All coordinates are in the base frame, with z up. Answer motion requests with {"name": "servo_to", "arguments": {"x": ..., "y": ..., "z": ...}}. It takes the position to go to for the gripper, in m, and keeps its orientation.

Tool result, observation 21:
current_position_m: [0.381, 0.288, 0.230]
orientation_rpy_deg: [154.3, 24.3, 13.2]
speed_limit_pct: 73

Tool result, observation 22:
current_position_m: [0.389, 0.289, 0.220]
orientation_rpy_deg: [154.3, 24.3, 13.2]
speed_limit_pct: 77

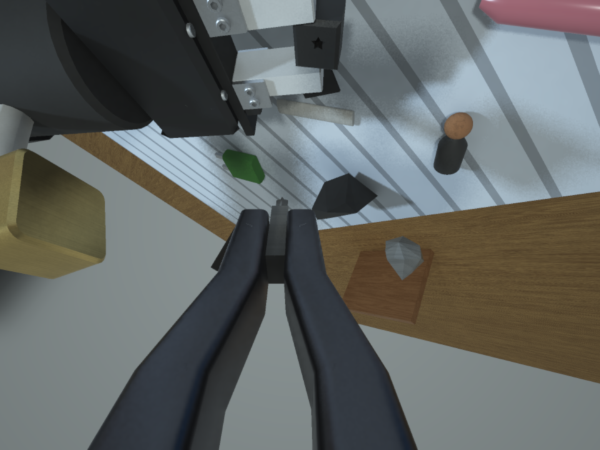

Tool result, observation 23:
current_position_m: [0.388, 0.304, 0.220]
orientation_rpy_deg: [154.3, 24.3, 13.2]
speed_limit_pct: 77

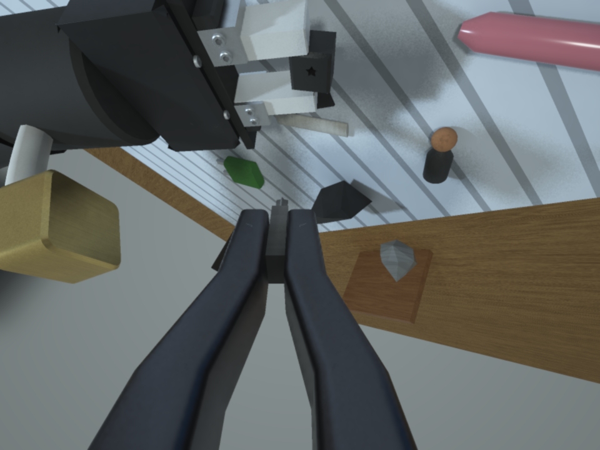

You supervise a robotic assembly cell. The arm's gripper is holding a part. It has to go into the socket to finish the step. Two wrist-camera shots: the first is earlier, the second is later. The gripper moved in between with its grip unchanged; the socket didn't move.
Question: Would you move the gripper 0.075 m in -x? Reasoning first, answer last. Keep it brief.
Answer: Now at [0.388, 0.304, 0.220]
Move by [-0.075, 0.000, 0.000]
x: 0.388 - 0.075 = 0.313
y: 0.304 + 0.000 = 0.304
z: 0.220 + 0.000 = 0.220
Answer: {"name": "servo_to", "arguments": {"x": 0.313, "y": 0.304, "z": 0.220}}
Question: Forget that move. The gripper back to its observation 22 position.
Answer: {"name": "servo_to", "arguments": {"x": 0.389, "y": 0.289, "z": 0.220}}
